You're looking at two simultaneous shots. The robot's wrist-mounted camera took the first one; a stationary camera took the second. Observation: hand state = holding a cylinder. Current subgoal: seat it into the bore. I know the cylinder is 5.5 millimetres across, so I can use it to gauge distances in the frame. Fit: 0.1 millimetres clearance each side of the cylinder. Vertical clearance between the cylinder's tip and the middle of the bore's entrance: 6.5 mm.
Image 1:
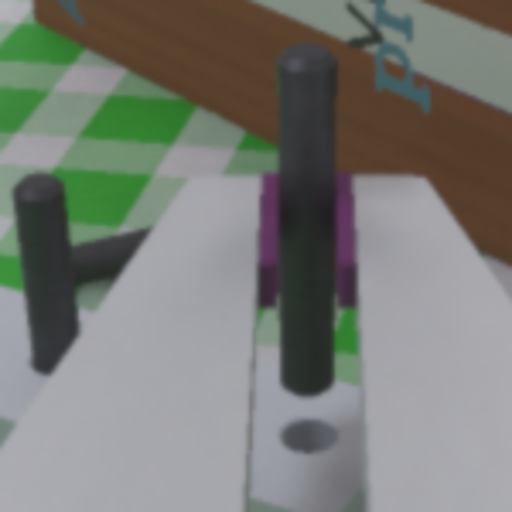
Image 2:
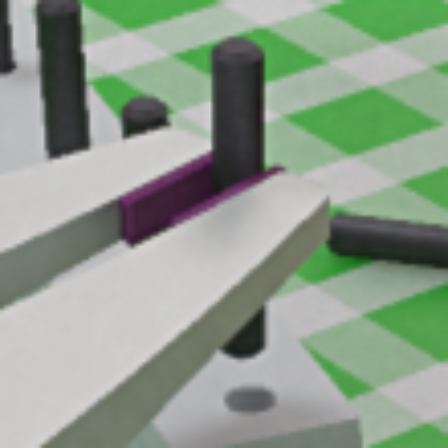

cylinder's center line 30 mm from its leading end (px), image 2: (238, 101)
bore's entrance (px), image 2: (250, 398)
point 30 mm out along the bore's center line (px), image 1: (297, 173)
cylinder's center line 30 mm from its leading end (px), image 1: (307, 116)
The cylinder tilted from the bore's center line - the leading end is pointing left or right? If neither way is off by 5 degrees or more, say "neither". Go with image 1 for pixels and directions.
neither
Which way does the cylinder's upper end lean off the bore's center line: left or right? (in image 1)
right
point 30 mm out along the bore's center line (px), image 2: (238, 151)
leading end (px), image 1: (307, 386)
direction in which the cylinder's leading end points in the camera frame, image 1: [0.00, 0.91, 0.42]
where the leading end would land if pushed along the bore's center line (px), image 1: (309, 440)
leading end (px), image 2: (241, 350)
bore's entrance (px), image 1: (309, 434)
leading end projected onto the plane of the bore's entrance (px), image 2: (244, 402)
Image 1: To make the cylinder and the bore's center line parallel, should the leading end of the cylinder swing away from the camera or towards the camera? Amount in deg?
0 degrees
